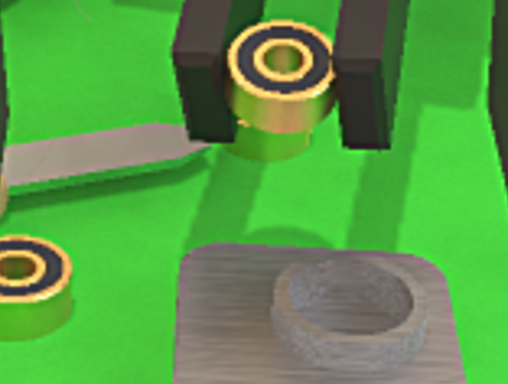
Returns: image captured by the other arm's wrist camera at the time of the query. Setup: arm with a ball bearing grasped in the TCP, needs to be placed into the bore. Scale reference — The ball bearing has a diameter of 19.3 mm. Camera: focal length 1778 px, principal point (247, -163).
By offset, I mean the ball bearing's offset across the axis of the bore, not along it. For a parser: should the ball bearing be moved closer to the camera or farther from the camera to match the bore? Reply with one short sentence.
It should be moved closer to the camera.
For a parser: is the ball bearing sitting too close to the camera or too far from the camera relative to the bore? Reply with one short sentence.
It is too far from the camera.
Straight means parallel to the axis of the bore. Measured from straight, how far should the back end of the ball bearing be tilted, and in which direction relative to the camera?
17°, away from the camera
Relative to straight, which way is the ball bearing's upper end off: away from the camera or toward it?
Its upper end is off toward the camera.
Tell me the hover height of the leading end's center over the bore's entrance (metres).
0.019
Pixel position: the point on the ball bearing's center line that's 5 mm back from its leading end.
(282, 71)
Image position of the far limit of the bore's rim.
(353, 260)
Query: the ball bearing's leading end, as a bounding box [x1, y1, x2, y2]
[226, 52, 336, 133]
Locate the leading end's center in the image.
(281, 92)
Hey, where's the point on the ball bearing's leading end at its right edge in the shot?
(336, 97)
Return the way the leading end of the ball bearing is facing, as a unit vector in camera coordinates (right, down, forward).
[-0.02, 0.79, 0.61]
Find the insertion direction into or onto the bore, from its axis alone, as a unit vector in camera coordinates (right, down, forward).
[-0.07, 0.93, 0.36]
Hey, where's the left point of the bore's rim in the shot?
(288, 289)
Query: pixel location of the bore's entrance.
(351, 296)
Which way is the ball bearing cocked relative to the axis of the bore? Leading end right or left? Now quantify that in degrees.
1° right
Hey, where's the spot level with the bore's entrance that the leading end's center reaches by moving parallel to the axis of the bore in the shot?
(273, 184)
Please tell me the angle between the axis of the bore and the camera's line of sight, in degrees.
55
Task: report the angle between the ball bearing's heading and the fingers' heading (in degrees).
88
